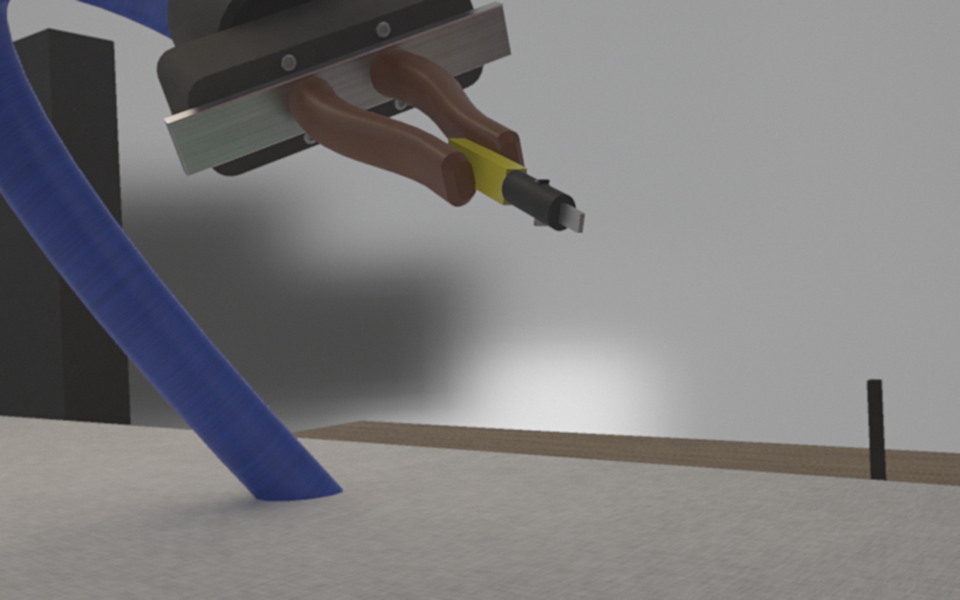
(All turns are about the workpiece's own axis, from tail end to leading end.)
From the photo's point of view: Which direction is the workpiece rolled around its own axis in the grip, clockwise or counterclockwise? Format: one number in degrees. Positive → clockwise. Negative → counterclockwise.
20.0

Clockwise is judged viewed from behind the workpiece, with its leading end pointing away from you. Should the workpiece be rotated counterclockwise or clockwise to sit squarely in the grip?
clockwise

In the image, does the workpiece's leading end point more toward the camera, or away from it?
toward
